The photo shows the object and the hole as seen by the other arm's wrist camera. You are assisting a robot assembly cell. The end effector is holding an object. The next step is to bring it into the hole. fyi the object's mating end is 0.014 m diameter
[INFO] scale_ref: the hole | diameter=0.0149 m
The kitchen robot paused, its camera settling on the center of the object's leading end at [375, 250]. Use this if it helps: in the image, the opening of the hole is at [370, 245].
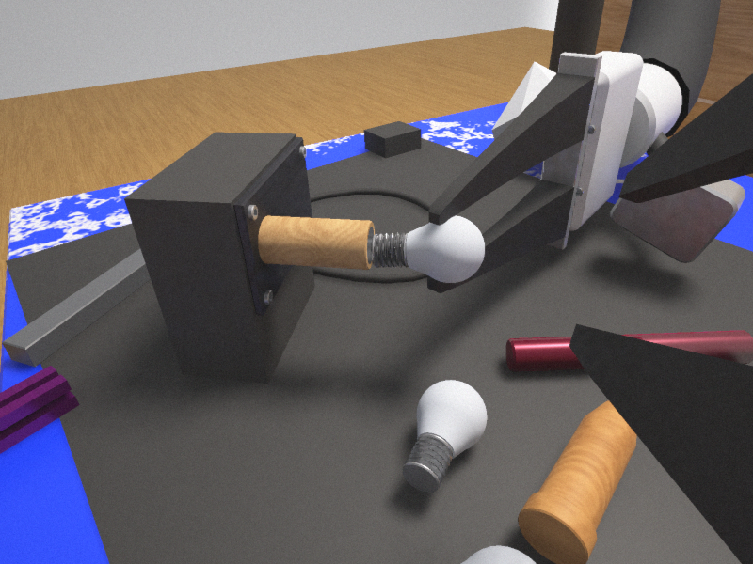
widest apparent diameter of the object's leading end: 33 px
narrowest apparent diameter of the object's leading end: 8 px
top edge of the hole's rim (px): [371, 226]
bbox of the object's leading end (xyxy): [370, 234, 379, 267]
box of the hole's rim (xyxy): [367, 226, 374, 264]
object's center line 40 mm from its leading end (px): [476, 248]
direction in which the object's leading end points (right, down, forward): [-0.97, 0.01, 0.24]
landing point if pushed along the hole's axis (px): [373, 250]
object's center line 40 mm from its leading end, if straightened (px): [476, 256]
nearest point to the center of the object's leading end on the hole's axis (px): [372, 245]
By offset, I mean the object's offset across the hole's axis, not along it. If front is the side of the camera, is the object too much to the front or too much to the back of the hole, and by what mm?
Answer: Too much to the back, 6 mm.
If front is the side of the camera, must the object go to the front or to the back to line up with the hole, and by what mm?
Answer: To the front, 6 mm.
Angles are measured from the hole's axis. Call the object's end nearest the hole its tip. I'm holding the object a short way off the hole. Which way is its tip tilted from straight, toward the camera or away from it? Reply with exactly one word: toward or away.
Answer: away
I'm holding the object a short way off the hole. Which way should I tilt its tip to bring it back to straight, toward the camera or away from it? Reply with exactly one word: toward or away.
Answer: toward
